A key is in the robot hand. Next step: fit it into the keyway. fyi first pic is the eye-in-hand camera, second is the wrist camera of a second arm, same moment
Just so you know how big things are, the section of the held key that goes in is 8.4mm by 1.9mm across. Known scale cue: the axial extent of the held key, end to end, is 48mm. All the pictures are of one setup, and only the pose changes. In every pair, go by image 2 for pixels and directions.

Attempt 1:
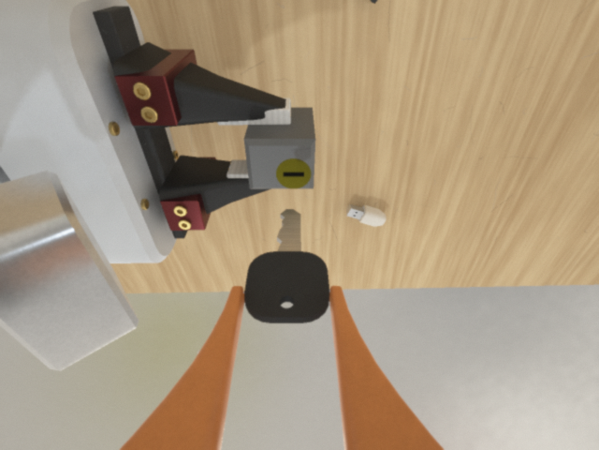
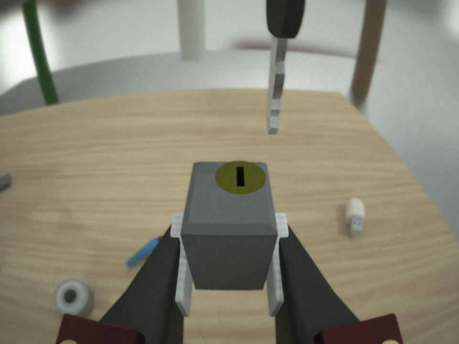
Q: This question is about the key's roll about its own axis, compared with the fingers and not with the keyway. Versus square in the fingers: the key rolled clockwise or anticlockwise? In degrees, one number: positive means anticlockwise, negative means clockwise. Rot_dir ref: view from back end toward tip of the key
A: 0
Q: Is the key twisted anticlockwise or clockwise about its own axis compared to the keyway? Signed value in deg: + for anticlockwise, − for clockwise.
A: 0
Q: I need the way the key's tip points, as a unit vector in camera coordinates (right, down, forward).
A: [0.00, 0.77, 0.63]

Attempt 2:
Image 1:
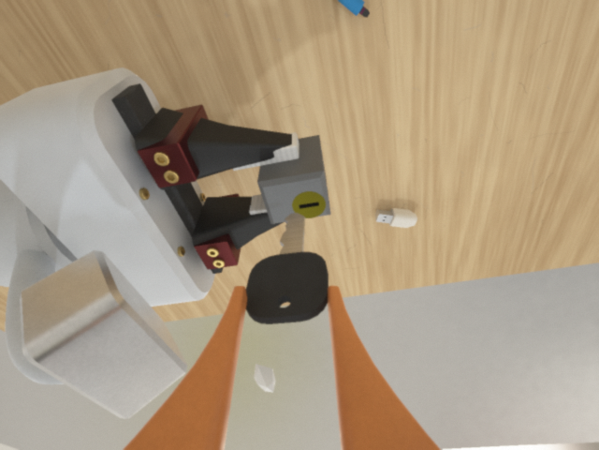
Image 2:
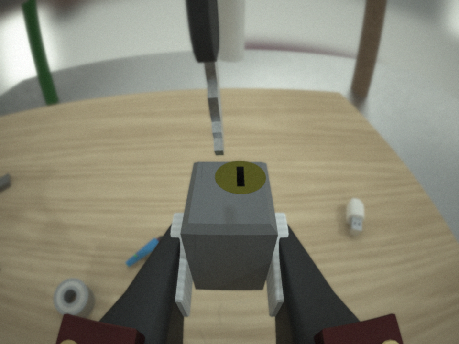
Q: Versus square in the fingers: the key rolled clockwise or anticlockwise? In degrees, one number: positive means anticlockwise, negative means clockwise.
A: +12
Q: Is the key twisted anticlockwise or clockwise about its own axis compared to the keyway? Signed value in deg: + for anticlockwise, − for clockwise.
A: 0
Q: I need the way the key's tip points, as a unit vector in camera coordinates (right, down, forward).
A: [0.06, 0.74, 0.67]

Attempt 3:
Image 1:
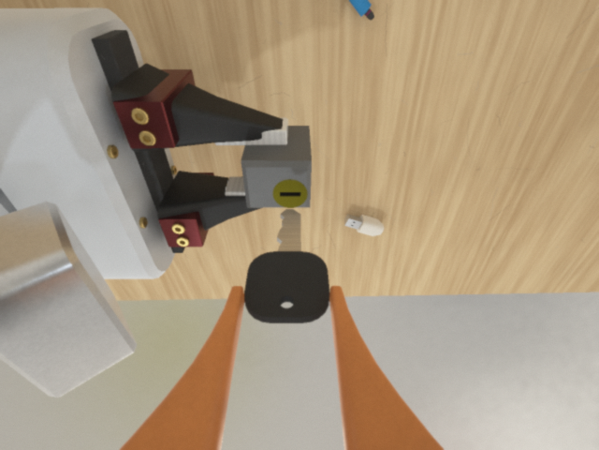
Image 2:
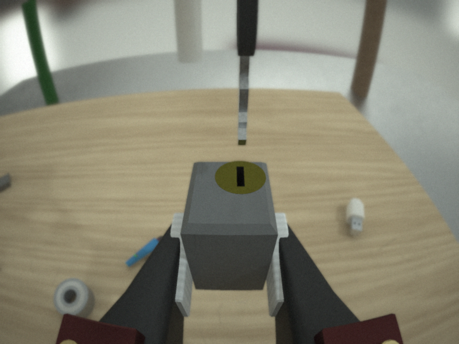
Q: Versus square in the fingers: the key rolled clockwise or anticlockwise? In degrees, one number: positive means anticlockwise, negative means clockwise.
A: 0
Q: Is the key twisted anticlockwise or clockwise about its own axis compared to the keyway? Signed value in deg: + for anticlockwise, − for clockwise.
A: 0
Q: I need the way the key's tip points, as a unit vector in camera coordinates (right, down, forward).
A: [0.00, 0.77, 0.63]

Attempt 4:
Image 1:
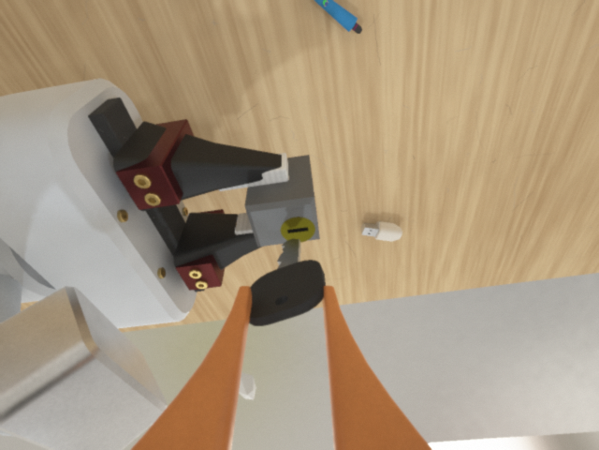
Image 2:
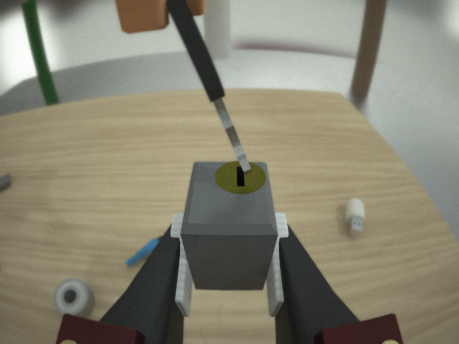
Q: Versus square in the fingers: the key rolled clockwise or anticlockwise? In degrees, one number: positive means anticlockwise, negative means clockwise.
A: +22
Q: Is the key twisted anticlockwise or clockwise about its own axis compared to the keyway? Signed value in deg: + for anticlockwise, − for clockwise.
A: +13
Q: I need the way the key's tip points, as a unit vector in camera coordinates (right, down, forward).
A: [0.35, 0.72, 0.60]
